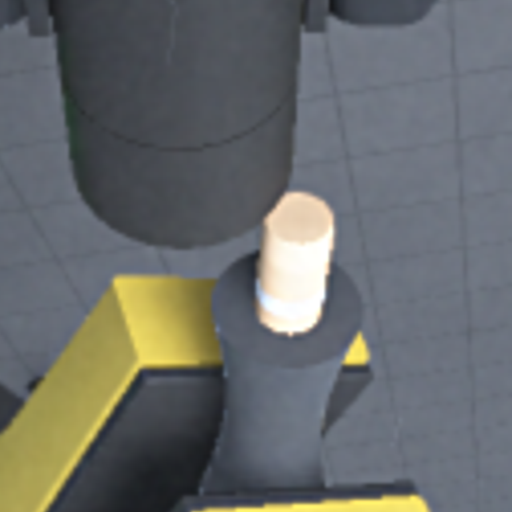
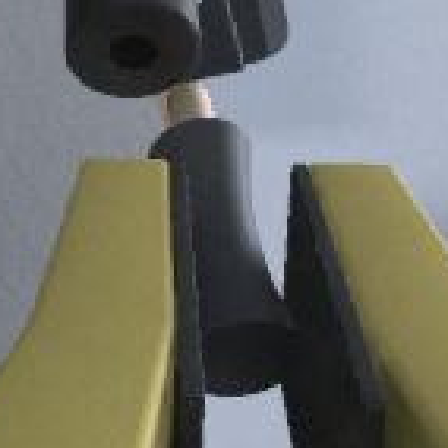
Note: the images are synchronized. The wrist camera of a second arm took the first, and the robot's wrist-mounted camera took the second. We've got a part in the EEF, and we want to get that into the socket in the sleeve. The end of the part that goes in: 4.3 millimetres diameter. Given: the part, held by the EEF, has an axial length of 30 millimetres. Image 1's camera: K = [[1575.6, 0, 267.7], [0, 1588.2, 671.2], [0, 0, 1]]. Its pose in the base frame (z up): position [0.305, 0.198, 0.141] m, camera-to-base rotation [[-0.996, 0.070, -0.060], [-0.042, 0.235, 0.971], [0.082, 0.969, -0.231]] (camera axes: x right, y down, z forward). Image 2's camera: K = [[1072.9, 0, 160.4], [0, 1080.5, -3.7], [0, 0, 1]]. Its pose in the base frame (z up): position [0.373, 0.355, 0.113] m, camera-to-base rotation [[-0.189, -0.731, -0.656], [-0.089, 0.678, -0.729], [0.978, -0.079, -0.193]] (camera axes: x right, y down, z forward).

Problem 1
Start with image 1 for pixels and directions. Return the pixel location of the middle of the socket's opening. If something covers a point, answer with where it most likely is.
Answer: [182, 160]
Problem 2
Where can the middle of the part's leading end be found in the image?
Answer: [298, 218]
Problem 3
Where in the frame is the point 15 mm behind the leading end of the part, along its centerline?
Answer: [278, 375]
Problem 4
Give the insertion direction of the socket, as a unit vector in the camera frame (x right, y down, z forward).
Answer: [0.03, -0.37, -0.93]
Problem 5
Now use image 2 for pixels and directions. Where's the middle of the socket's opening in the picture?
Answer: [133, 53]
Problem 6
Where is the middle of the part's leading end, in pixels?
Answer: [187, 98]
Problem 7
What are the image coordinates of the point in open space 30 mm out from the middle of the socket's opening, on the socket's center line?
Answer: [145, 332]
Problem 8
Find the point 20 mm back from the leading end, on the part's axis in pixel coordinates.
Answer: [221, 258]
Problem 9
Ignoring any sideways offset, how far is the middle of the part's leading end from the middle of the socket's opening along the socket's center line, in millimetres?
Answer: 0.7 mm
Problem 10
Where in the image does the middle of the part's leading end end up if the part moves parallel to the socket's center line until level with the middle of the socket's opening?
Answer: [186, 93]
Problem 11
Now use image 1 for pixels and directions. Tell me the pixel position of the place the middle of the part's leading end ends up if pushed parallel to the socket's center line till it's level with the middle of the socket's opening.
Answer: [299, 211]
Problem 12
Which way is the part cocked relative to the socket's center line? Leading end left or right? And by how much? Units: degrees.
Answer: right, 2 degrees
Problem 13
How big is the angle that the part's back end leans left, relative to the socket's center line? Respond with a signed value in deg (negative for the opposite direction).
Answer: 2
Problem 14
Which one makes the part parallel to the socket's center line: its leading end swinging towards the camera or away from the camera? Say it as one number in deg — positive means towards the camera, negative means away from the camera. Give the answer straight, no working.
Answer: 5
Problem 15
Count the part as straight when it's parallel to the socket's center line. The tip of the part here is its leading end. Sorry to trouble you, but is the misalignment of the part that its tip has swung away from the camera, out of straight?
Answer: Yes
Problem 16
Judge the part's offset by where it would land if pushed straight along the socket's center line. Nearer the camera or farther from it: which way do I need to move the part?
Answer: Farther from it.
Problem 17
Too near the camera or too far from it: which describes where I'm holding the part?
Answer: Too near the camera.
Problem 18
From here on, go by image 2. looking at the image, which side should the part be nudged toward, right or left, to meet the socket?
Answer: left
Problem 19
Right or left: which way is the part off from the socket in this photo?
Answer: It's off to the right.
